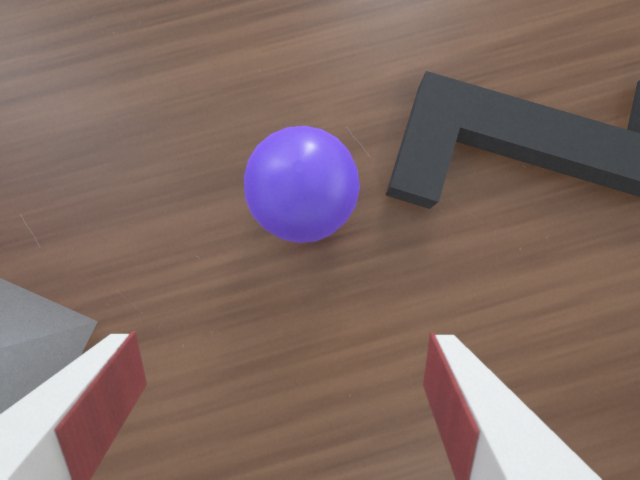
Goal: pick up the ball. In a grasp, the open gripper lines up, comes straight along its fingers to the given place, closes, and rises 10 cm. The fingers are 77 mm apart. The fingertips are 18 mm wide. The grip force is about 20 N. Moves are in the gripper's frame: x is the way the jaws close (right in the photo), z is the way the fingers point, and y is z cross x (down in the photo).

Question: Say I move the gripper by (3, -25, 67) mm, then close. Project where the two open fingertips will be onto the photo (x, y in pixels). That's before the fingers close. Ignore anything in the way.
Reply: (209, 202) and (396, 202)

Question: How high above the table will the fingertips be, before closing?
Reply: 25 mm

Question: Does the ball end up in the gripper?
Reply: Yes

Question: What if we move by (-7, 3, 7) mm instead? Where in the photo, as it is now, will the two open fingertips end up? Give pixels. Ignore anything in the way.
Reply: (130, 349) and (393, 350)
